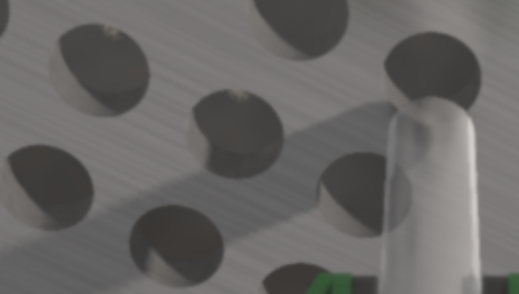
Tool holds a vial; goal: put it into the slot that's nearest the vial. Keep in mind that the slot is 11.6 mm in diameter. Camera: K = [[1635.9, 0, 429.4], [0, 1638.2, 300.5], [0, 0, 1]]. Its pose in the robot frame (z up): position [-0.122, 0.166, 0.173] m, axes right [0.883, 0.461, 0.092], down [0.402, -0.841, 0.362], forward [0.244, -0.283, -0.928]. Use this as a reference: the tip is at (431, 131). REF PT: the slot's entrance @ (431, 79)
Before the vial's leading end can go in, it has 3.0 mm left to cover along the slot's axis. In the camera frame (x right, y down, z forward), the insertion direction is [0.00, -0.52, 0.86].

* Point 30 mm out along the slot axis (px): (432, 200)
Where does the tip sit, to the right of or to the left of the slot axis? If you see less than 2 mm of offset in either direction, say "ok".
ok
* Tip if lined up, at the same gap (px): (431, 89)
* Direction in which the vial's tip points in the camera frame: [0.00, -0.56, 0.83]
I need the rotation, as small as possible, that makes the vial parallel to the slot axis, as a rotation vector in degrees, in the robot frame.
[-3, -1, 0]
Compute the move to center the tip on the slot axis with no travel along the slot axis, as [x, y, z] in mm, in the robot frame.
[-2.5, 4.6, 0.9]
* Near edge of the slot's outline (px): (431, 31)
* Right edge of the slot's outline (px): (481, 78)
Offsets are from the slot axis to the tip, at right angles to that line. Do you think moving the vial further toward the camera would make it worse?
No
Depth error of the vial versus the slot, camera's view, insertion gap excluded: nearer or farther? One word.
farther
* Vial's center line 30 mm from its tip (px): (430, 275)
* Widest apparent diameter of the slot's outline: 101 px
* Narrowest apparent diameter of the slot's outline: 93 px
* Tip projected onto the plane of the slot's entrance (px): (431, 120)
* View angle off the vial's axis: 28 degrees
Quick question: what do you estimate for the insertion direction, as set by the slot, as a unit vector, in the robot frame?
[0.00, 0.19, -0.98]
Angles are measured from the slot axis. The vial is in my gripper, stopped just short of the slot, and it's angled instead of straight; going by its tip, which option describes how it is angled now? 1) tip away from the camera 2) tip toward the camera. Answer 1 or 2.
2
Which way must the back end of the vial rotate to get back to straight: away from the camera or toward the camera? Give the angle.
Toward the camera, 3°
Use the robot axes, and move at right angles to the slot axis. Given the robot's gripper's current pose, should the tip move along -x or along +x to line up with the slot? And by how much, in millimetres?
-x, 2.5 mm
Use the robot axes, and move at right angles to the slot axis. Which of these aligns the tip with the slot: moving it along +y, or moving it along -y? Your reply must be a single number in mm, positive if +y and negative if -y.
4.6
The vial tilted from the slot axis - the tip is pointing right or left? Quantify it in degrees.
0 degrees
